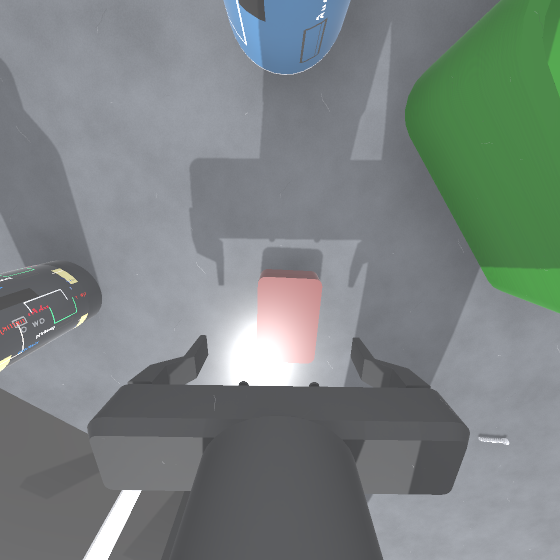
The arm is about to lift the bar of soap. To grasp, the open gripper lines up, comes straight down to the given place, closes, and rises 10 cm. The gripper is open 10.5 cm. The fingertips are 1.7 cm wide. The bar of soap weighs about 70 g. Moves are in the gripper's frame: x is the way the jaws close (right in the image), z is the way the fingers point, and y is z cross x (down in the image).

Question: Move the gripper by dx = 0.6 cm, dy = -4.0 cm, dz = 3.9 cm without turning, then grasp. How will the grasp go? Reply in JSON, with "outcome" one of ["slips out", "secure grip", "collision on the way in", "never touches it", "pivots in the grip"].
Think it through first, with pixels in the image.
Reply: Open fingertips: (225, 276) and (350, 278)
Their height above the table: 0.8 cm
Way in: clear.
The fingers overlap it by 1.5 cm from their tips.
Width at the pads: 4.9 cm
Once gripped, the pads press on it head-on.
Weight: about 70 g
Center of mass: (287, 316), 3.5 cm horizontally from the middle of where it's gripped
The pads can hold that.
Answer: {"outcome": "secure grip"}

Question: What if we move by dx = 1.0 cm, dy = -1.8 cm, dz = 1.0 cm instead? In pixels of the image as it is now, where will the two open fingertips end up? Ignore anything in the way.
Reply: (222, 316) and (363, 318)

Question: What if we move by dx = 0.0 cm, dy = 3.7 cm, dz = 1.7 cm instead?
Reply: (217, 371) and (340, 373)
